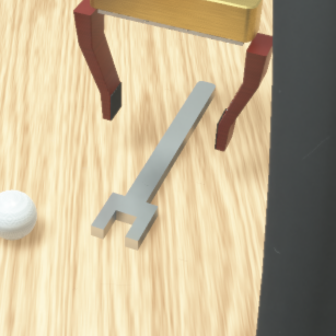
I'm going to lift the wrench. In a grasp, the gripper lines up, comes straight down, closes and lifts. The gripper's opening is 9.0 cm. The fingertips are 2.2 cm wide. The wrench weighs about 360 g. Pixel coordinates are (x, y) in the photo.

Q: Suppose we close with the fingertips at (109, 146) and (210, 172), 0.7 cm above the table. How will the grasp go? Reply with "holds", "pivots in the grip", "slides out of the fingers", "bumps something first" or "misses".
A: holds
